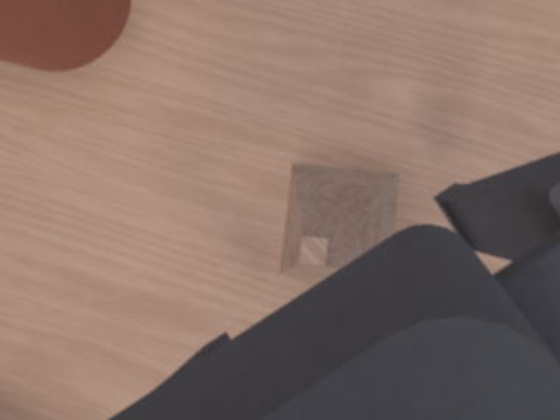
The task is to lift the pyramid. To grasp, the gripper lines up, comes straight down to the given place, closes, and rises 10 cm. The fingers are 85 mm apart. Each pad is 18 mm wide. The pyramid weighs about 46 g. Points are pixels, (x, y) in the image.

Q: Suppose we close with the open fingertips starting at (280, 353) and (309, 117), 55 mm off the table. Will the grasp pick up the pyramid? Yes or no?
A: Yes
